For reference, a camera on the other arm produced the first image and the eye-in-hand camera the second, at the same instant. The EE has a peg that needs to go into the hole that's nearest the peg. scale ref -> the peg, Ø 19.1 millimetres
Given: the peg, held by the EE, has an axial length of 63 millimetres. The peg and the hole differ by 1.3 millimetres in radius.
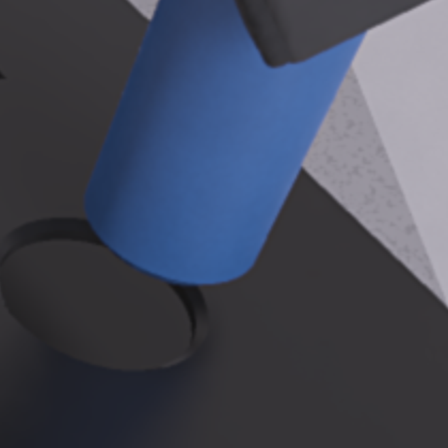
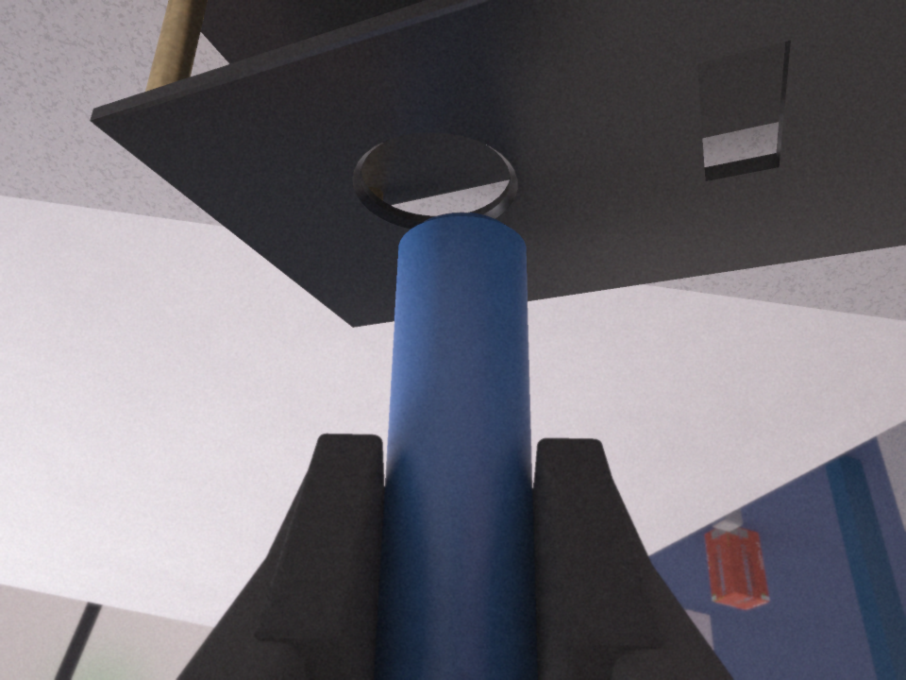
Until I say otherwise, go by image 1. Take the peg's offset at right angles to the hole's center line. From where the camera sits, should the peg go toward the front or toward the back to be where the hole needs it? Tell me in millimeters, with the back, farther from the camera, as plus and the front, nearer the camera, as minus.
-6.9 mm

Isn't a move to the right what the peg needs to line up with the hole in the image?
No

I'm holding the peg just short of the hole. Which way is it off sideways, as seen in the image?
Right.

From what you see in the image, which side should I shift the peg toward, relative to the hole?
The left
